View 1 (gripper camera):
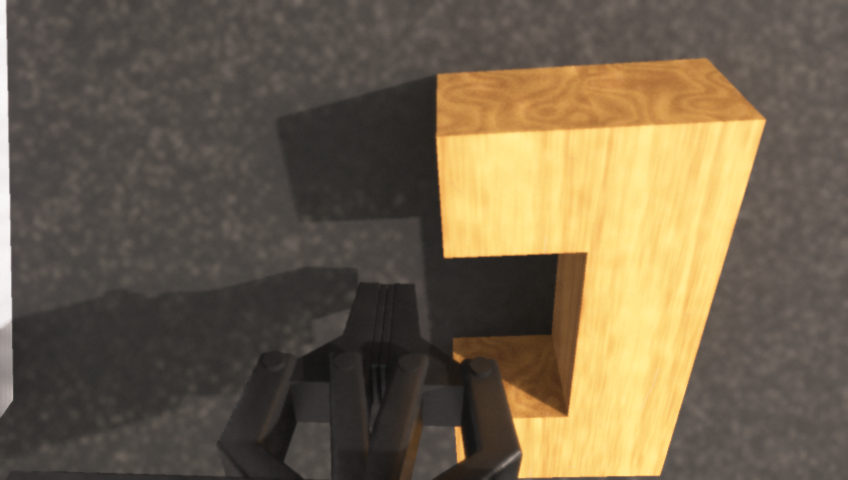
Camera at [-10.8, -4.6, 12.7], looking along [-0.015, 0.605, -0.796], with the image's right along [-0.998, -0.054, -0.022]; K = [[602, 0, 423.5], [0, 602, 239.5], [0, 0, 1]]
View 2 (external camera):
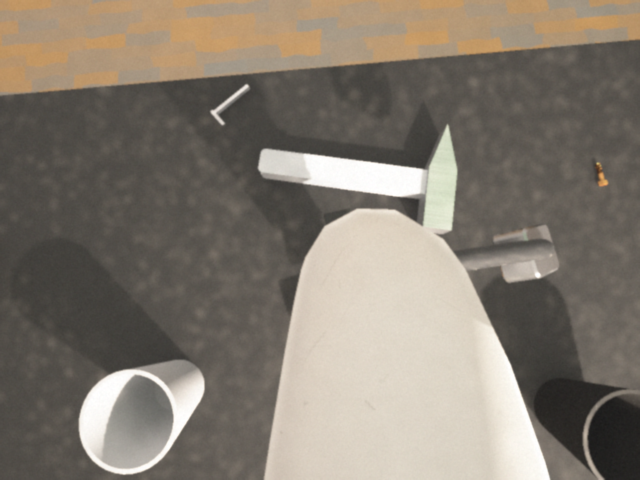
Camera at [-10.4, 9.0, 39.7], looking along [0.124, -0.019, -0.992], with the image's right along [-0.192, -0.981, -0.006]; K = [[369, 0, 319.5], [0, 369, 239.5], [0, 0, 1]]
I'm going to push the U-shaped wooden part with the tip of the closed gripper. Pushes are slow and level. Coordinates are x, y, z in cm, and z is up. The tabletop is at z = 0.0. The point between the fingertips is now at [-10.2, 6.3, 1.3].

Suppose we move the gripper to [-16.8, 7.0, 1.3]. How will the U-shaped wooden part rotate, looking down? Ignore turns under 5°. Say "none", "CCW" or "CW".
CCW

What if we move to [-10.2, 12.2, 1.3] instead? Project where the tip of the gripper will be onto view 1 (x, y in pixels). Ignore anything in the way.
[384, 438]
